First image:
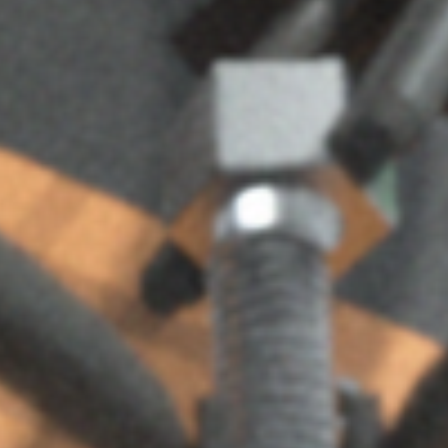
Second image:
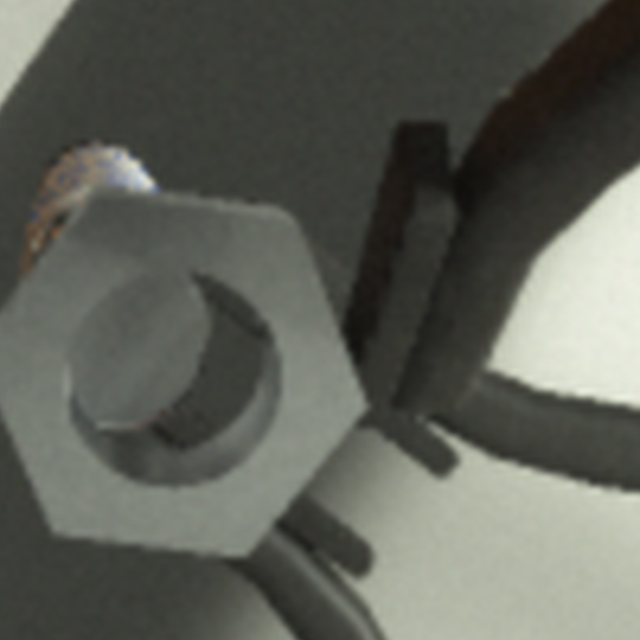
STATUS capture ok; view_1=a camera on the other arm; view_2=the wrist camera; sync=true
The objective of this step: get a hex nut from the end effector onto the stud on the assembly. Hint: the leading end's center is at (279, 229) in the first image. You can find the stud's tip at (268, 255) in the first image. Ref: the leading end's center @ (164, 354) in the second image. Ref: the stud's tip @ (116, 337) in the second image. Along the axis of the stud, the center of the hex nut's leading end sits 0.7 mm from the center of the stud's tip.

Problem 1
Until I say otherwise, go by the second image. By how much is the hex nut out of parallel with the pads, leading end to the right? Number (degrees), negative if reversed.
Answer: 0

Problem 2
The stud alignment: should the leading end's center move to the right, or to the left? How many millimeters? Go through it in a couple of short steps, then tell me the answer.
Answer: Leading end at (164, 354), stud at (116, 337)
Gap along the axis ≈ 0.7 mm
Pushed straight on, it lands at (164, 352)
Its miss has a component of 47.8 px to the right
Scale that way ≈ 19.48 px/mm
Offset = 47.8 / 19.48 = 2.5 mm
Answer: left, 2.5 mm

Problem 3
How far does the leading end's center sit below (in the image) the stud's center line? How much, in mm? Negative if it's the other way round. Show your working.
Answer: Leading end at (164, 354), stud at (116, 337)
Gap along the axis ≈ 0.7 mm
Pushed straight on, it lands at (164, 352)
Its miss has a component of 14.7 px toward the bottom of the picture
Scale that way ≈ 19.53 px/mm
Offset = 14.7 / 19.53 = 0.8 mm
Answer: 0.8

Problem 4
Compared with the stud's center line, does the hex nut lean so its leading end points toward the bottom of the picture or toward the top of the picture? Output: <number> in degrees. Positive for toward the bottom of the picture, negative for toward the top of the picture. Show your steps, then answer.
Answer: Leading end at (164, 354)
10 mm back along its center line: (175, 386)
If it were straight, that would be at (175, 386)
The difference has a component of 0.0 px toward the bottom of the picture
At about 21.65 px/mm, that's 0.0 / 21.65 = 0.0 mm
Its back end leans asin(0.0 / 10) = 0° that way
Answer: 0

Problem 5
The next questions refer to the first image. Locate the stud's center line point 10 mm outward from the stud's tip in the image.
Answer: (263, 145)

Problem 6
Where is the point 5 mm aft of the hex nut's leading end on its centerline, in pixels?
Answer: (277, 173)

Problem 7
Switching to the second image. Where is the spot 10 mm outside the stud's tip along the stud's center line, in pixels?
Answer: (121, 368)

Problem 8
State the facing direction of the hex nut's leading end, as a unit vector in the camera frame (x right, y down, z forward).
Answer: [-0.03, -0.29, 0.96]

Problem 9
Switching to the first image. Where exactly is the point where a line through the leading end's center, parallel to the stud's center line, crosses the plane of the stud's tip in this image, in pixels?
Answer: (280, 237)
